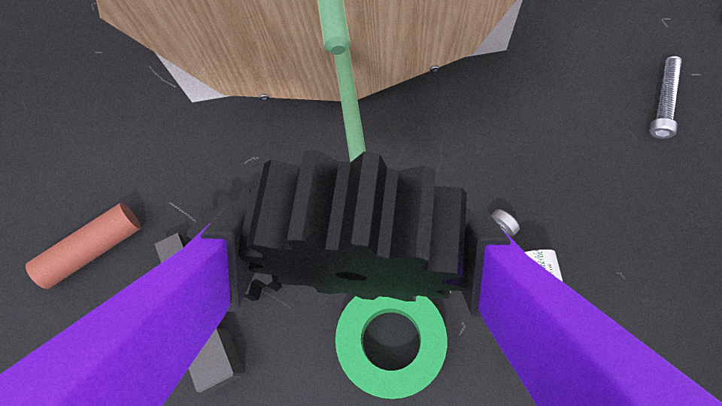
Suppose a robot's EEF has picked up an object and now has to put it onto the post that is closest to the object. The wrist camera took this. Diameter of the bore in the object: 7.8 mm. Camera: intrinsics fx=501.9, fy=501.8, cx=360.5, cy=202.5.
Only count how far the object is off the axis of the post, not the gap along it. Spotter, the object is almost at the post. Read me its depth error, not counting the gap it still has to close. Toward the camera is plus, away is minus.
-2 mm
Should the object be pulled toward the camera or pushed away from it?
pulled
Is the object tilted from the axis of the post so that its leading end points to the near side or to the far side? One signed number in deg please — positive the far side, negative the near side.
2
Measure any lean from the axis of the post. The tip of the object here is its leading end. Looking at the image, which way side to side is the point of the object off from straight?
Right
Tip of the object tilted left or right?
Right
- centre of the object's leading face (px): (361, 200)
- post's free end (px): (338, 50)
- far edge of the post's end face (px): (338, 54)
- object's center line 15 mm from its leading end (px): (353, 257)
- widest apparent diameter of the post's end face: 14 px
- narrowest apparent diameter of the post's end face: 9 px
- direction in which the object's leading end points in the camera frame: [0.12, -0.92, 0.36]
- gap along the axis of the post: 44 mm
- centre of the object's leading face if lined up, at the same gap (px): (360, 197)
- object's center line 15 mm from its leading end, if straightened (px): (370, 257)
